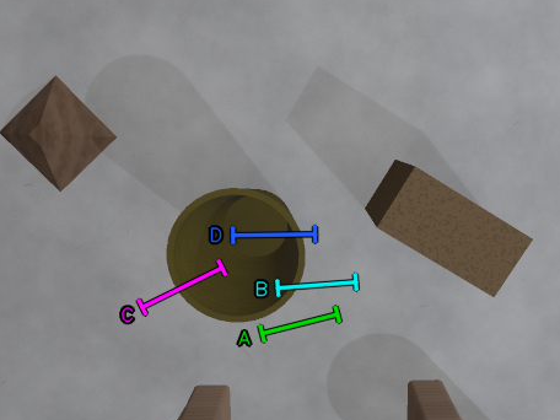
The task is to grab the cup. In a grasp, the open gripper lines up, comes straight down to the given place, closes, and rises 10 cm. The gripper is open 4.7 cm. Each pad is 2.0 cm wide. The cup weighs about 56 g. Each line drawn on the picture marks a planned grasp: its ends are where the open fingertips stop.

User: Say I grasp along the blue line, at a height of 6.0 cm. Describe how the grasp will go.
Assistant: It's held firmly, and lifts cleanly.
